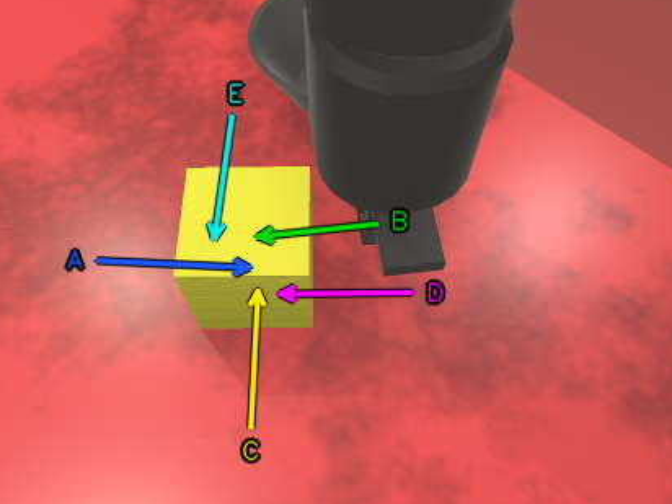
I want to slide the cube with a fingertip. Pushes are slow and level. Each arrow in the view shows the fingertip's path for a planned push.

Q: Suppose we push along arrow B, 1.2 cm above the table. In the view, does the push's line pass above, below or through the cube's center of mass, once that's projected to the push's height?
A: Above it

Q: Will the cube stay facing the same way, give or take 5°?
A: No
